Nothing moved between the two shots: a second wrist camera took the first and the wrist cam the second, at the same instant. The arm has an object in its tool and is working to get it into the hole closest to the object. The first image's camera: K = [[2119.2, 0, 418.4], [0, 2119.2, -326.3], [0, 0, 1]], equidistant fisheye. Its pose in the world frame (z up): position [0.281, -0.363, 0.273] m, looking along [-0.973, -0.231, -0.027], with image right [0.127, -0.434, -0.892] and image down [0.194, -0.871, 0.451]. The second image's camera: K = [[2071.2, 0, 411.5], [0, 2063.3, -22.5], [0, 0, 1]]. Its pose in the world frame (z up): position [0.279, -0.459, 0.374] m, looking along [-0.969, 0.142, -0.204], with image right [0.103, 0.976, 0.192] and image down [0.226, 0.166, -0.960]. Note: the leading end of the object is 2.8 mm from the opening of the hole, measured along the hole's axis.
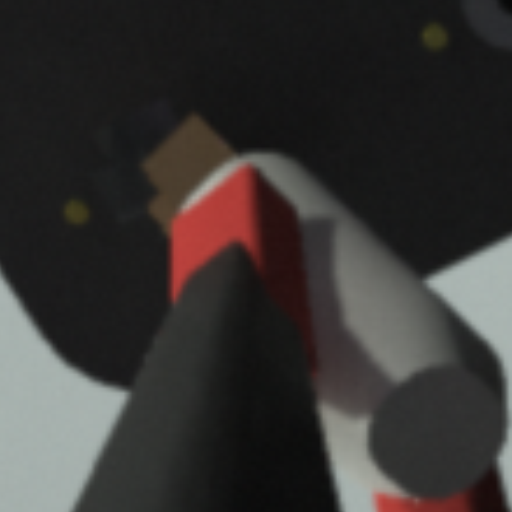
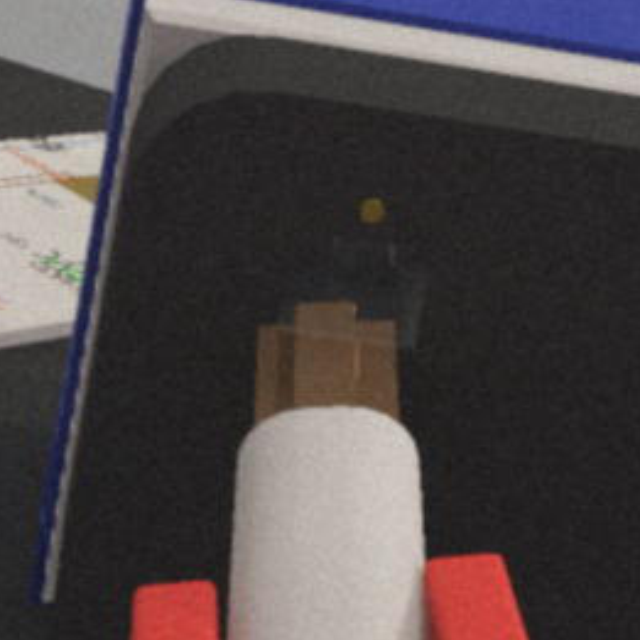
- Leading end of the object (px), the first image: [210, 181]
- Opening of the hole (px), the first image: [161, 171]
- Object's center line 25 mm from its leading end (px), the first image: [297, 279]
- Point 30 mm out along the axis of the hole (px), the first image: [167, 333]
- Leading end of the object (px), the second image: [328, 351]
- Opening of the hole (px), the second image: [353, 301]
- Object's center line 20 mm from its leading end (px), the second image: [328, 510]
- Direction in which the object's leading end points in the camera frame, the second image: [-0.04, -0.46, 0.89]
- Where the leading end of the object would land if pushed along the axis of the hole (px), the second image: [326, 339]
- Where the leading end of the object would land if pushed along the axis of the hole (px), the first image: [209, 168]
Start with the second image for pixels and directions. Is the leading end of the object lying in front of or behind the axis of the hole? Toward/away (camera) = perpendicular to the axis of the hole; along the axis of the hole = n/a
Behind
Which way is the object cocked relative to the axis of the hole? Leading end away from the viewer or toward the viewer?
Toward
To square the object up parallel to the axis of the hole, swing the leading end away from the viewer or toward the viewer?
Away
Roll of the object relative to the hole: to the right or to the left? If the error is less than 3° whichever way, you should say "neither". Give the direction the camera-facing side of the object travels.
Left
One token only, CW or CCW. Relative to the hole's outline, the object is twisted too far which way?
CCW
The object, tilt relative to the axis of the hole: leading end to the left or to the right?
Right
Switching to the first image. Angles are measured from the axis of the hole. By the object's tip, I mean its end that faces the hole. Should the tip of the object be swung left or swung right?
It should be swung right.
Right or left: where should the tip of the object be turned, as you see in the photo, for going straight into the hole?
right
